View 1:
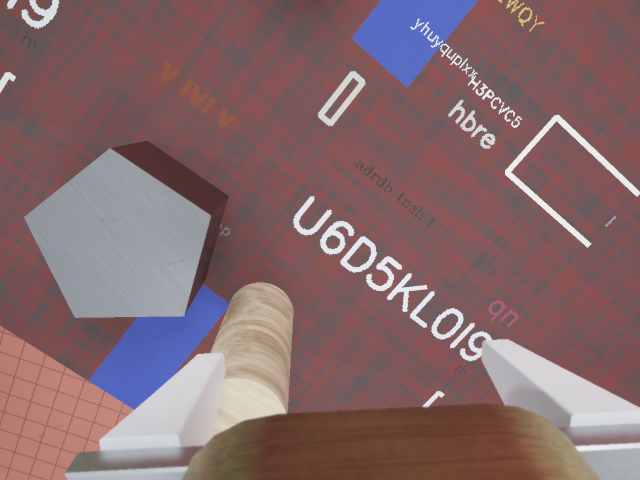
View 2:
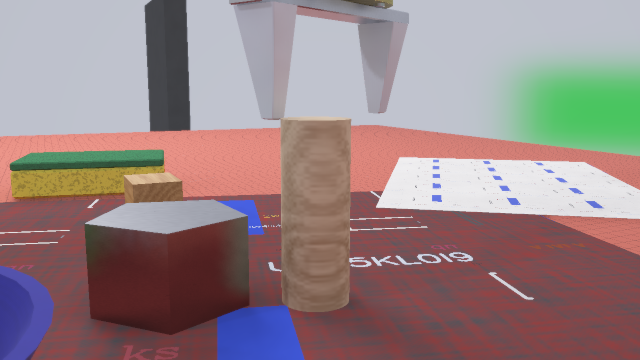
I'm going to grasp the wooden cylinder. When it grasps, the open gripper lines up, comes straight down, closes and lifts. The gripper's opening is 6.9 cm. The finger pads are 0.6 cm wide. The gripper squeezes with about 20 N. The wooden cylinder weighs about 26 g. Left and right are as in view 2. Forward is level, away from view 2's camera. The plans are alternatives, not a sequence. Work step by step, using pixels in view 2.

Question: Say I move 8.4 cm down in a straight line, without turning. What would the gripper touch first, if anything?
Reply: Path of the gripper's tip: (330, 115) to (329, 293)
Height above the table: 7.2 cm to -1.1 cm
After 0.7 cm, a finger hits the wooden cylinder at (285, 117).
Answer: The wooden cylinder

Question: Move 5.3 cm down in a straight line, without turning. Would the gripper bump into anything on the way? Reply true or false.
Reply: Path of the gripper's tip: (330, 115) to (330, 231)
Height above the table: 7.2 cm to 1.9 cm
After 0.7 cm, a finger hits the wooden cylinder at (285, 117).
Answer: true

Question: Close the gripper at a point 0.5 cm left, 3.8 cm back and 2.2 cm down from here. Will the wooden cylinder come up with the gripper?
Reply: Open fingertips: (257, 188) and (369, 166)
Their height above the table: 5.1 cm
Way in: clear.
The fingers overlap it by 2.2 cm from their tips.
Width at the pads: 2.7 cm
Once gripped, the pads press on it head-on.
Weight: about 26 g
Center of mass: (315, 211), 0.2 cm horizontally from the middle of where it's gripped
The pads can hold that.
Answer: Yes
